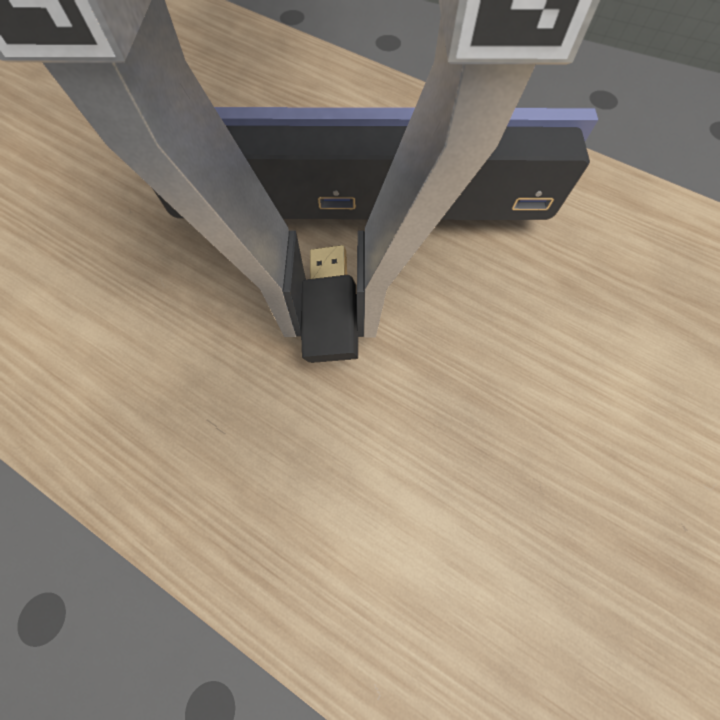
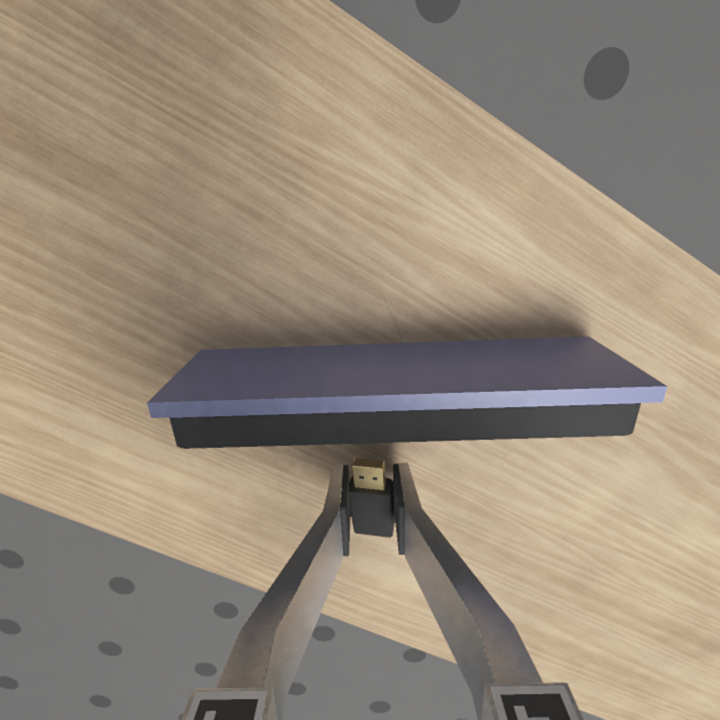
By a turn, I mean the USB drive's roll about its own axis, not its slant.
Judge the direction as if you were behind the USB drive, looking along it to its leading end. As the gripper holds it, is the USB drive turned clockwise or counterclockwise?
Counterclockwise

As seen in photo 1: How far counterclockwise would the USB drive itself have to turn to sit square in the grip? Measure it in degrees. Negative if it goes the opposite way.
-11

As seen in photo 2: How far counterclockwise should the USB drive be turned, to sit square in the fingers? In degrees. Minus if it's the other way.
11

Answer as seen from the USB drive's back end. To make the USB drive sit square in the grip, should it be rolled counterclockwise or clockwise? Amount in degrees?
Clockwise, 11°
